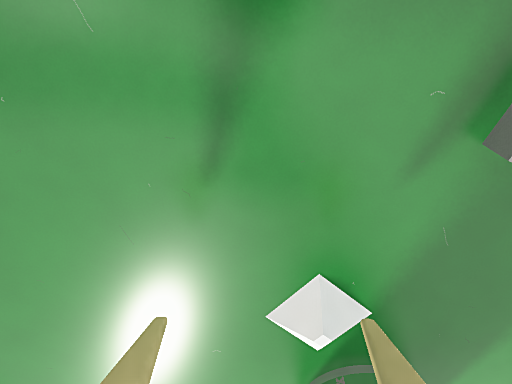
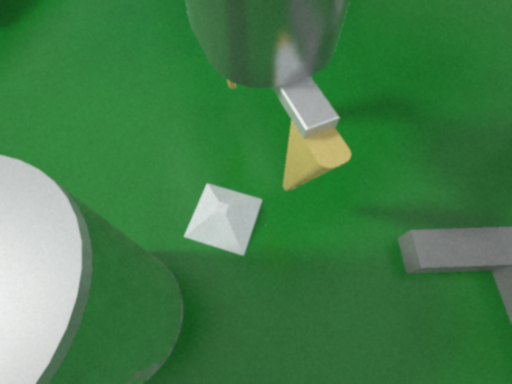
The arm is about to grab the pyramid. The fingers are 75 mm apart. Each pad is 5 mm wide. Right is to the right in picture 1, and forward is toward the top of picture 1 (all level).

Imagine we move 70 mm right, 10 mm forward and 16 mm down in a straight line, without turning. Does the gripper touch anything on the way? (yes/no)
no
